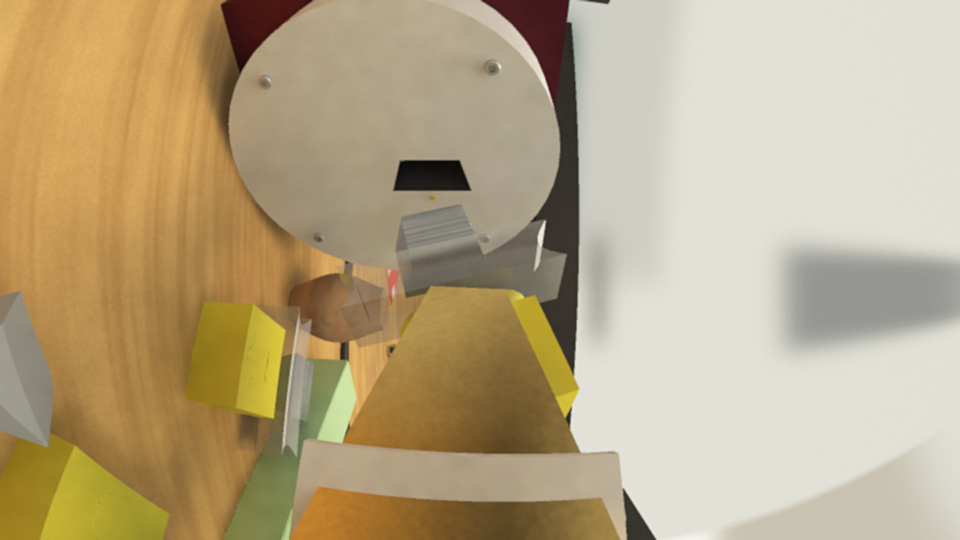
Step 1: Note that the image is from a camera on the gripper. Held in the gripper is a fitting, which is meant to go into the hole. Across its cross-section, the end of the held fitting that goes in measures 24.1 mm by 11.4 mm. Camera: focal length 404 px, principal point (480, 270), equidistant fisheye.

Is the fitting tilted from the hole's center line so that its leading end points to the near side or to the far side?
far side
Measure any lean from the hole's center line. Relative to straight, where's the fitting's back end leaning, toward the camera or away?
It's leaning toward the camera.
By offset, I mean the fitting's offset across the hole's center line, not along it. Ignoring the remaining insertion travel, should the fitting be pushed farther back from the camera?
No.
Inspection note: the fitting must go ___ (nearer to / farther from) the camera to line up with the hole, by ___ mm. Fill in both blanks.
Nearer to, 3 mm
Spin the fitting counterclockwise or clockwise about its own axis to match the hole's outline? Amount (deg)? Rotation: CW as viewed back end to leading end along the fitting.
1.2° clockwise
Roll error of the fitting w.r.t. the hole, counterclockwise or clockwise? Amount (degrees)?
1.2° counterclockwise
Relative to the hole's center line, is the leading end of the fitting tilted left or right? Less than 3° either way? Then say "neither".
left
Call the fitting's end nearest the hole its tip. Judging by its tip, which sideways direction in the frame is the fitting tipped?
Left
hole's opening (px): (430, 175)
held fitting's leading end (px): (432, 224)
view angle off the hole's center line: 39.5°
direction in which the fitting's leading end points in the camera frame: [-0.29, -0.72, 0.63]
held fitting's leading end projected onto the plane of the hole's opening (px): (437, 184)
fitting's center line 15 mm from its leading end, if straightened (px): (428, 266)
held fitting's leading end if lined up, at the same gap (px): (425, 215)
